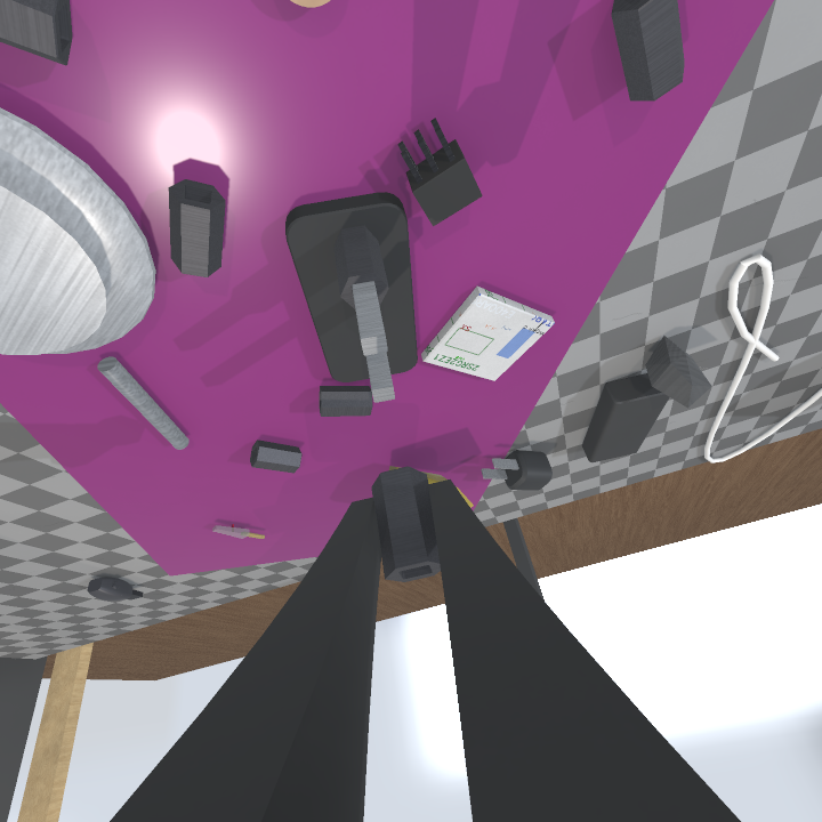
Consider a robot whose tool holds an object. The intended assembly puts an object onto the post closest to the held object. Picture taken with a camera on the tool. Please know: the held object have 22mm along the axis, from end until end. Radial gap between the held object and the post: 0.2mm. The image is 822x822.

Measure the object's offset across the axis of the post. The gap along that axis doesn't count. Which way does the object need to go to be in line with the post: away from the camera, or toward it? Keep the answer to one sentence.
It needs to go away from the camera.
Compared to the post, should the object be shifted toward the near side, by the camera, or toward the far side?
Toward the far side, 5.9 mm.
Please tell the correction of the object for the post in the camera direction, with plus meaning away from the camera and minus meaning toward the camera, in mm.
+5.9 mm
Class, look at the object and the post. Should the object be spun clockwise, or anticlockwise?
clockwise
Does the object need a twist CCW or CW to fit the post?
It needs a 5.1° twist CW.
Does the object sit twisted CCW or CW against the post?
It sits twisted 5.1° CCW.
